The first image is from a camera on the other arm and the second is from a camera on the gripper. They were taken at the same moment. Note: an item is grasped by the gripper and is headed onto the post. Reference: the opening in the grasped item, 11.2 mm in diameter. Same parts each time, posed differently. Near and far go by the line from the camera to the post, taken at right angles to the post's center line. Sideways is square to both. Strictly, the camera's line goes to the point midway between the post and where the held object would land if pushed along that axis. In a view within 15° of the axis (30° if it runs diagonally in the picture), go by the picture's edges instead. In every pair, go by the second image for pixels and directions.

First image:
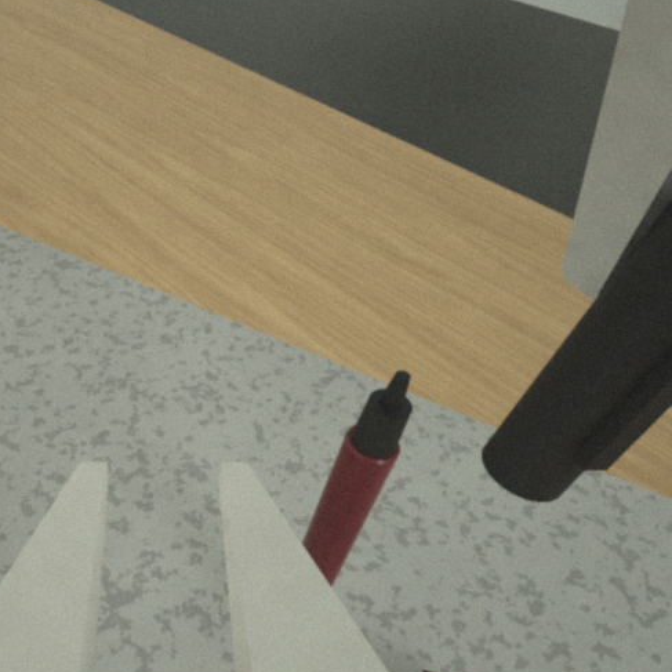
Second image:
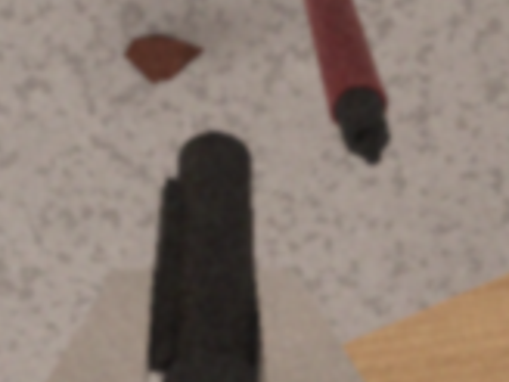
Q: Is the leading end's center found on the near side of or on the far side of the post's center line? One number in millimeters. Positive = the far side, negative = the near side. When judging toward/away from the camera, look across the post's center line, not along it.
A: -8.1
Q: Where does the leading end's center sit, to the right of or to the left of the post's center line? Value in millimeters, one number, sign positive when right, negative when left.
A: -28.2
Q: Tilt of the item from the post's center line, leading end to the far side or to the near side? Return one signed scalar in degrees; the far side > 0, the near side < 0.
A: -5
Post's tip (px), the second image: [373, 159]
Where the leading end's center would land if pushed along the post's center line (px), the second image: [214, 147]

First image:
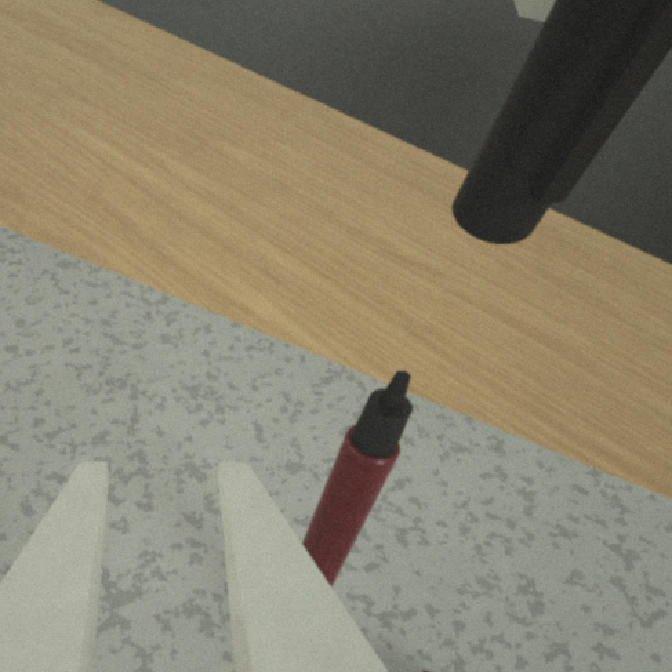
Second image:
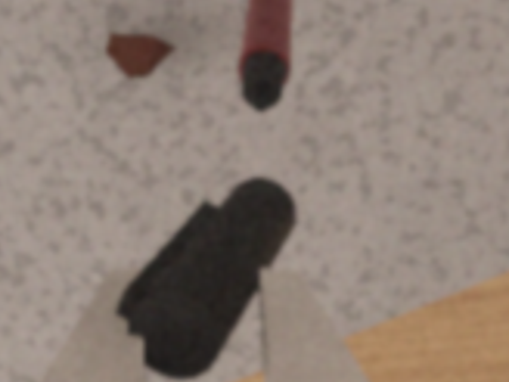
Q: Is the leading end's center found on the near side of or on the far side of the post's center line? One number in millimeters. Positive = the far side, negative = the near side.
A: 6.8
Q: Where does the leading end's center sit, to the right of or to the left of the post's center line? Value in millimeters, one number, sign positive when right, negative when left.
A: 1.9
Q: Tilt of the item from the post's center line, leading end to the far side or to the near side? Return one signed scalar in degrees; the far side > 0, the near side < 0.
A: 10
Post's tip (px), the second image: [260, 106]
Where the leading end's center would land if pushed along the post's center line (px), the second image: [267, 136]

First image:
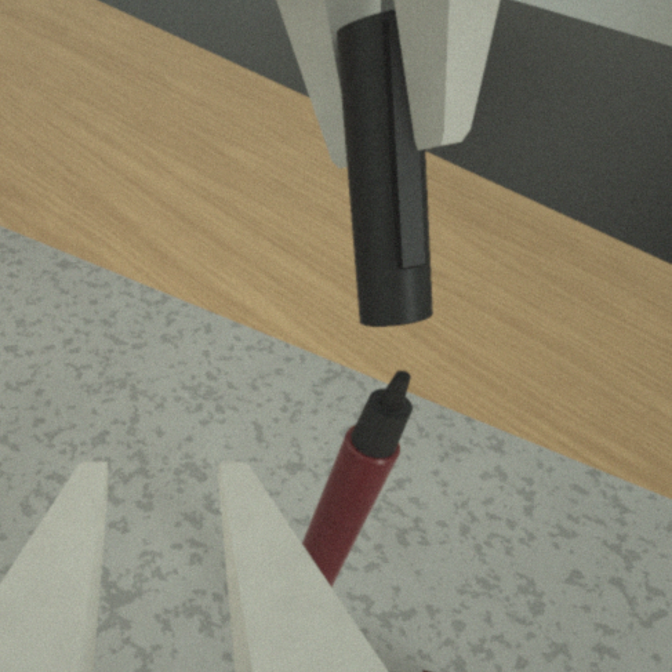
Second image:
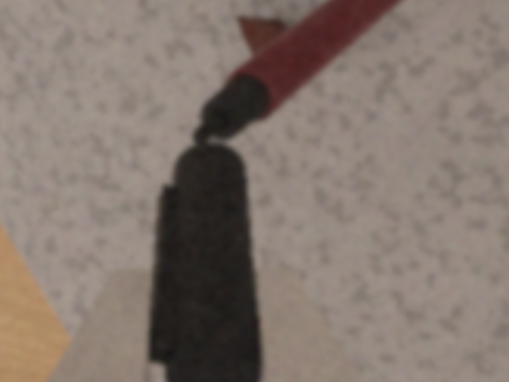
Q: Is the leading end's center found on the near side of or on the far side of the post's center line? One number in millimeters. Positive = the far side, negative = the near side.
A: -4.2
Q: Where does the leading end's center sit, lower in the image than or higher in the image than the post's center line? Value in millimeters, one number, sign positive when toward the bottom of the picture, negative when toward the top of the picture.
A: 6.3
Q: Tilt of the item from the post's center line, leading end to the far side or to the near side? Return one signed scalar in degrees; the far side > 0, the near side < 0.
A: 22
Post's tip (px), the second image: [197, 137]
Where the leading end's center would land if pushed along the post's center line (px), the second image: [232, 152]
